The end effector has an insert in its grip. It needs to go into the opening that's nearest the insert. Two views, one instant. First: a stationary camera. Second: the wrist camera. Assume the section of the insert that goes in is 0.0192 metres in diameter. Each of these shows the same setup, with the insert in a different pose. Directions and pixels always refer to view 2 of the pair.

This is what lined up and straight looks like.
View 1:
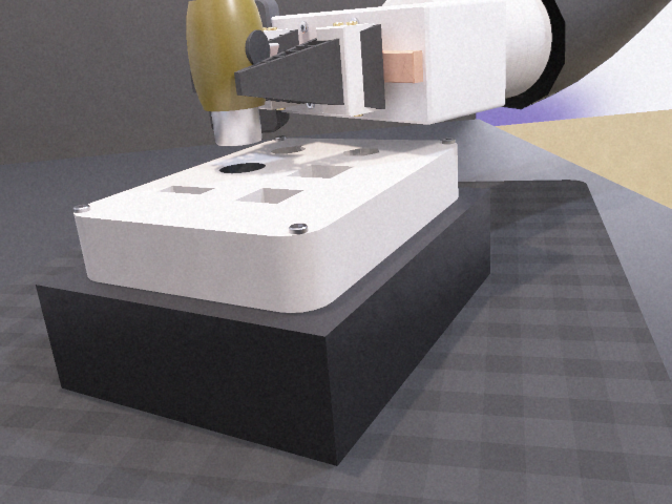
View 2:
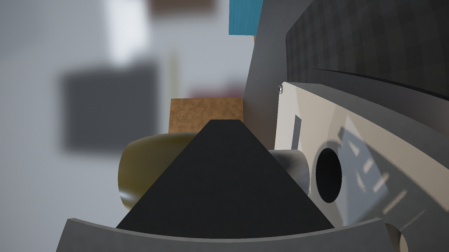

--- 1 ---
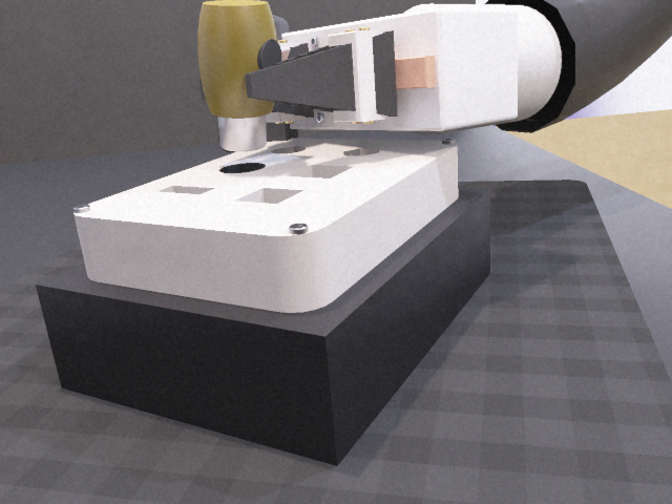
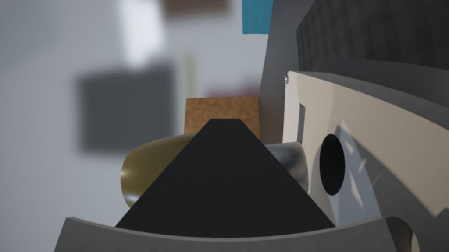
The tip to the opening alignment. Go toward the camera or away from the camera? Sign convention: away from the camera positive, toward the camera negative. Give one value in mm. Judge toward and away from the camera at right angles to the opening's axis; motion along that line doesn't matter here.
-1.1
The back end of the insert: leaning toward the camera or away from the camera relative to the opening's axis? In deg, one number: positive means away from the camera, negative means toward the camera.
6
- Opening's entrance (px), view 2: (330, 164)
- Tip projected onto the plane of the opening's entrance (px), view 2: (329, 170)
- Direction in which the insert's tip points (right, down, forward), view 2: [0.98, -0.11, -0.17]
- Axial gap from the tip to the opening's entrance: 9.6 mm

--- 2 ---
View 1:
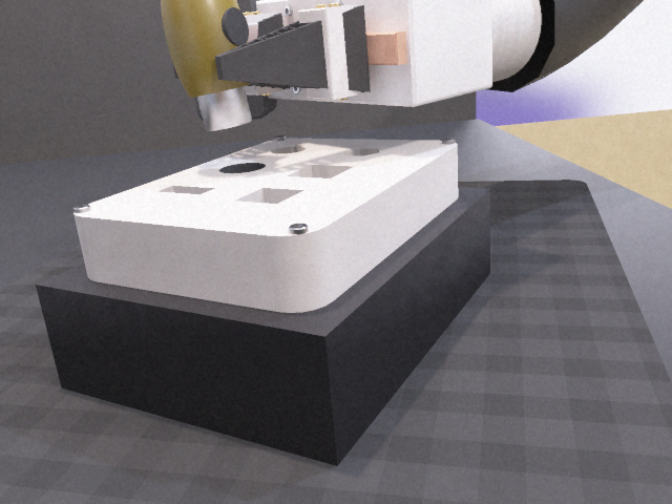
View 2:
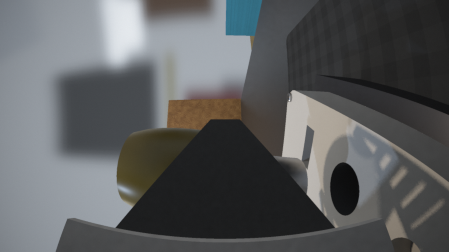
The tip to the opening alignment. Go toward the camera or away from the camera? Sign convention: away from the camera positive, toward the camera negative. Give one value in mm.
-1.8
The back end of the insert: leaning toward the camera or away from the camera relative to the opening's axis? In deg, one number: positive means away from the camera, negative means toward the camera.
-3
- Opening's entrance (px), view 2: (343, 189)
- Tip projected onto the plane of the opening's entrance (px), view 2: (339, 180)
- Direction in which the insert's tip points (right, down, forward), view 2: [0.99, 0.12, 0.03]
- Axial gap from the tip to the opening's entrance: 18.1 mm

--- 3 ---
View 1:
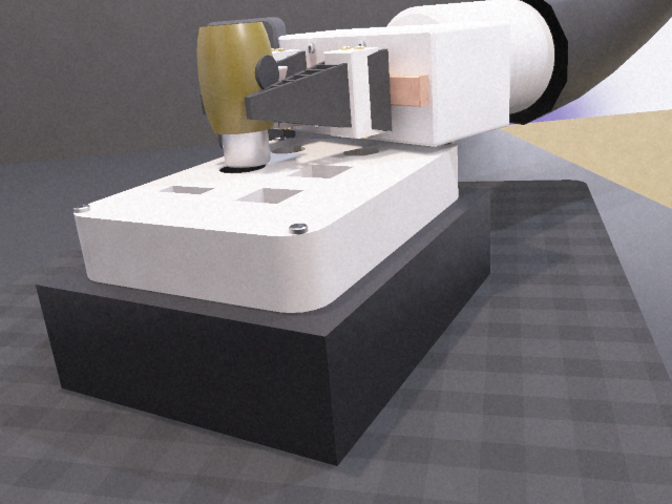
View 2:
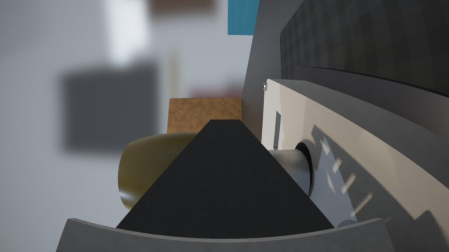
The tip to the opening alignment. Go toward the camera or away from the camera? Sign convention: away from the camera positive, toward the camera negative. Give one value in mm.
1.7
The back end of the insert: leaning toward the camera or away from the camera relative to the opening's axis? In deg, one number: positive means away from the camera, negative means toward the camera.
0
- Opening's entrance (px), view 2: (300, 170)
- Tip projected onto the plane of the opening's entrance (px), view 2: (303, 177)
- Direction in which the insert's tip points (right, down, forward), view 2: [1.00, 0.00, 0.00]
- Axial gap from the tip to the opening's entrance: 1.5 mm
